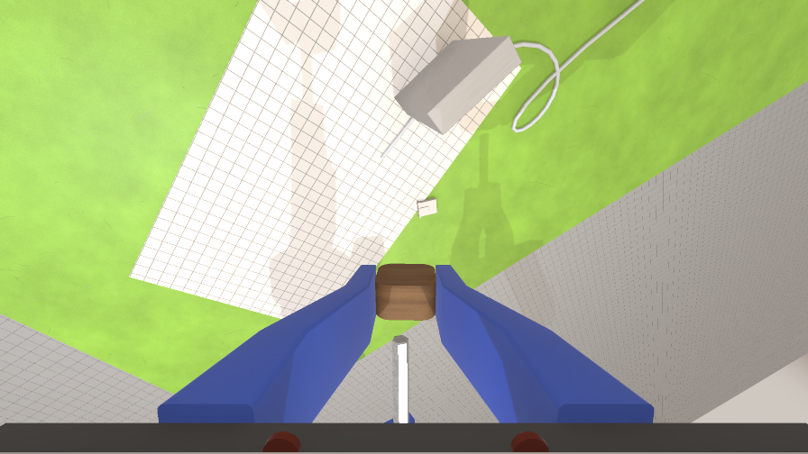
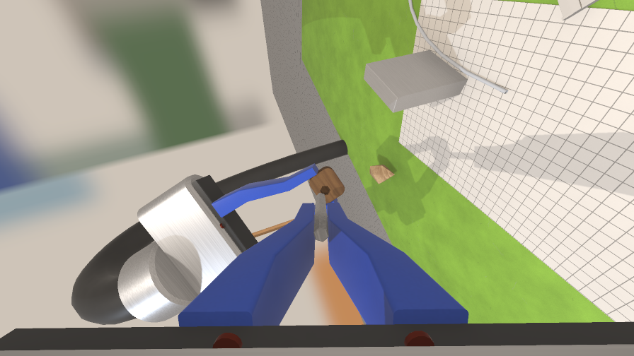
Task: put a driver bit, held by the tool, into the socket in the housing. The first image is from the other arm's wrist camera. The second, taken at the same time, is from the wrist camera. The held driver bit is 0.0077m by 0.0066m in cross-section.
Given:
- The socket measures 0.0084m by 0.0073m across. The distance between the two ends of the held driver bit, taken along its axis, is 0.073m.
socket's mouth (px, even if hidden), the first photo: [400, 309]
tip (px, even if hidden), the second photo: [320, 197]
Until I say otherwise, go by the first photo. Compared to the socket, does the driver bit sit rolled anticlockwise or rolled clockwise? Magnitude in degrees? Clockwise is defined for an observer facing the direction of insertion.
clockwise, 19.5°
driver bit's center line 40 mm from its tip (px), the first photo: [401, 414]
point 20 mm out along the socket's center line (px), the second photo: [327, 195]
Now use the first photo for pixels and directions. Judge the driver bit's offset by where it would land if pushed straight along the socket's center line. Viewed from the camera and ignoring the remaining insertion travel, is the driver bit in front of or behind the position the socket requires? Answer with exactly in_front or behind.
in_front
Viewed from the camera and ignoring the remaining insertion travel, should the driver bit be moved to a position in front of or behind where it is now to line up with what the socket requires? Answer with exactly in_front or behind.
behind
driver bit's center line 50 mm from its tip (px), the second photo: [320, 218]
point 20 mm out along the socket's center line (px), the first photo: [401, 348]
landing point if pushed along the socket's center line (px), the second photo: [320, 194]
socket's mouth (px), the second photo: [325, 190]
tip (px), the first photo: [400, 339]
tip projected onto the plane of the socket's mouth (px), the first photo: [400, 316]
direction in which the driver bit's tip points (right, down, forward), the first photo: [-0.01, -0.97, -0.24]
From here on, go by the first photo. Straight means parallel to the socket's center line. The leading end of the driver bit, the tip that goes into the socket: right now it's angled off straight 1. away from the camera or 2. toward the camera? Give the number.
1
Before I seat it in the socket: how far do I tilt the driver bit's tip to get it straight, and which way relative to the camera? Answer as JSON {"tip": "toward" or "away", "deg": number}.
{"tip": "toward", "deg": 2.5}
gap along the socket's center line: 11.3 mm
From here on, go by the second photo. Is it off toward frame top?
No
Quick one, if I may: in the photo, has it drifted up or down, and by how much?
Down, 3.0 mm
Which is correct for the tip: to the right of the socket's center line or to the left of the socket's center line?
left
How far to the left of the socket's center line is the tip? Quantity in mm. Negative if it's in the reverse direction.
4.4
